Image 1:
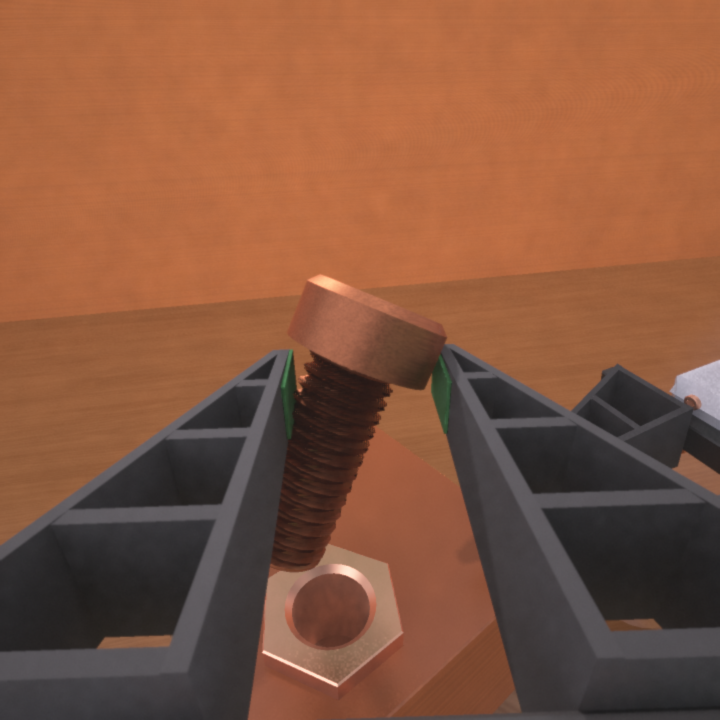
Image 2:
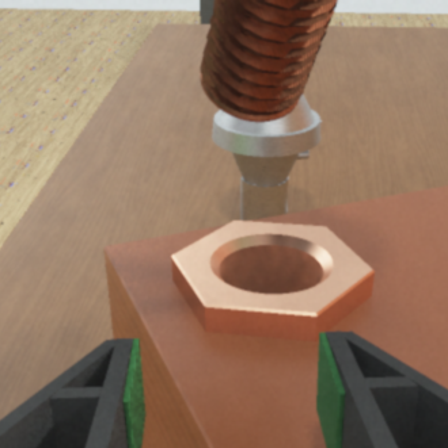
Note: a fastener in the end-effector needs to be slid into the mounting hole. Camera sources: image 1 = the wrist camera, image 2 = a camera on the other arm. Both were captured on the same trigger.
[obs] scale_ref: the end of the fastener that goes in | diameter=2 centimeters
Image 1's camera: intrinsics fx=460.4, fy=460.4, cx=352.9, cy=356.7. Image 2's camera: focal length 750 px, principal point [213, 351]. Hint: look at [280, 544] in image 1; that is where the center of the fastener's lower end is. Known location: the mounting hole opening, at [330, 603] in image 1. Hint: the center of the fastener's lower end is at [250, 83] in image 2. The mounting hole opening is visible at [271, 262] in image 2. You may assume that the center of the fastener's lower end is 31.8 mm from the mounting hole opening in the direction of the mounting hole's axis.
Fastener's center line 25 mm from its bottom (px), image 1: [321, 443]
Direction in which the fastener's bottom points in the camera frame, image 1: [-0.38, 0.92, 0.13]
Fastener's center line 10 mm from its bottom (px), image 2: [262, 41]
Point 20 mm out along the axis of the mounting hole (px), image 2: [275, 166]
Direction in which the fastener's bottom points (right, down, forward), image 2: [-0.18, 0.41, 0.89]
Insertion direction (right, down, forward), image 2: [0.01, 0.81, 0.59]
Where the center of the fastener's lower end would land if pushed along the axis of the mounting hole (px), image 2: [247, 236]
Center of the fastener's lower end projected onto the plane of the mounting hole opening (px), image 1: [293, 631]
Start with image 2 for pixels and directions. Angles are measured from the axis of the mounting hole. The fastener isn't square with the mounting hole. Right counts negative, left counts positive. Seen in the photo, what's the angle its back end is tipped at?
-12°
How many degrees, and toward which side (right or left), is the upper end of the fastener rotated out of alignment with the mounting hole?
12° to the right
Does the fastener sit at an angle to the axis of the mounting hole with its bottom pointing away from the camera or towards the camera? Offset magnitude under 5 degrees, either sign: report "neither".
Away
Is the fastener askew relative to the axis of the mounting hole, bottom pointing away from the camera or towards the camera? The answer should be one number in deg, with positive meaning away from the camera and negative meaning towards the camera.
28
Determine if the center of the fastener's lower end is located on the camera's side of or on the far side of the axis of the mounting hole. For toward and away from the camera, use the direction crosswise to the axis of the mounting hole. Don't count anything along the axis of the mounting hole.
Far side
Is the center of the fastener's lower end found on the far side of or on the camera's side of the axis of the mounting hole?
Far side
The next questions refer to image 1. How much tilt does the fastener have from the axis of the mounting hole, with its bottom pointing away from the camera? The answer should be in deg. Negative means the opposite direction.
-15
